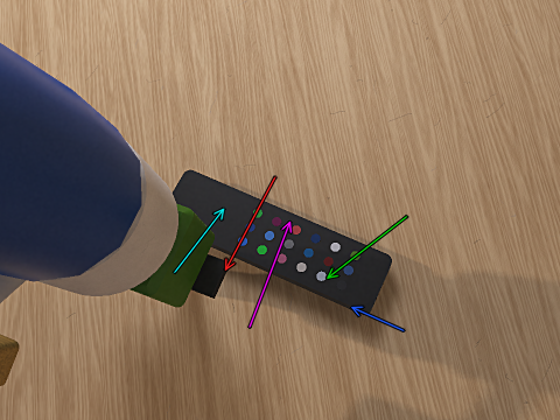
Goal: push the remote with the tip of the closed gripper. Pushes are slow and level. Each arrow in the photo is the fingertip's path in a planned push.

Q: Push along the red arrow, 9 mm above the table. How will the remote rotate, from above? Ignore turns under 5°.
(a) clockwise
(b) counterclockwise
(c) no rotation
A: b
